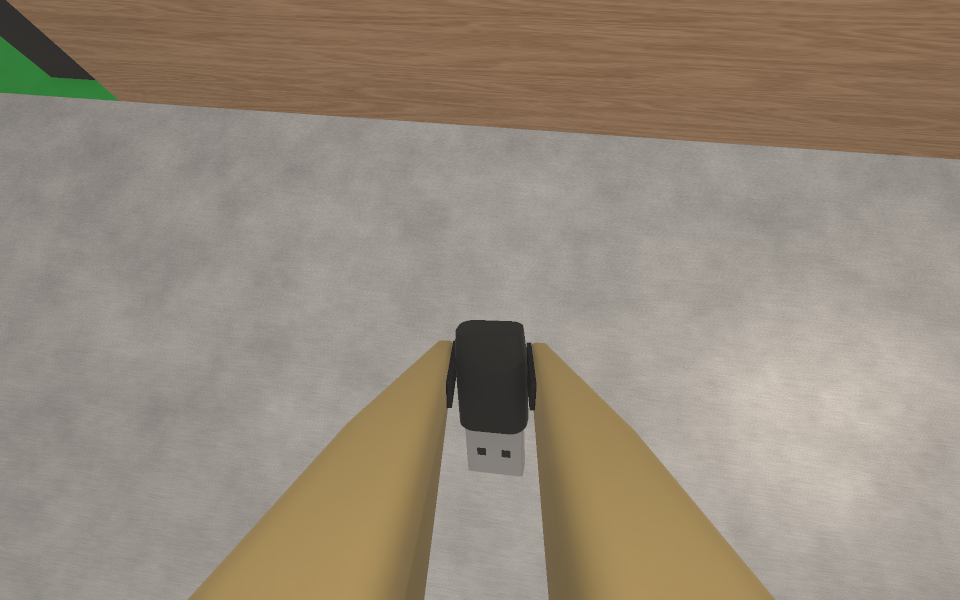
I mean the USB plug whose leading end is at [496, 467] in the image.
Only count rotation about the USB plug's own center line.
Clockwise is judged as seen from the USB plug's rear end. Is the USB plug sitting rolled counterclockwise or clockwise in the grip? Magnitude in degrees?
11 deg clockwise

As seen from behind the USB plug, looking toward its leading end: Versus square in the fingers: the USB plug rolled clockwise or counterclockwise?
clockwise

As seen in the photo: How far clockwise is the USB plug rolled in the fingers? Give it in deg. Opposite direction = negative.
11

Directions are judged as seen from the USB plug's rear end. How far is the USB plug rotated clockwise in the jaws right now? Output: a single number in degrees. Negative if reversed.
11
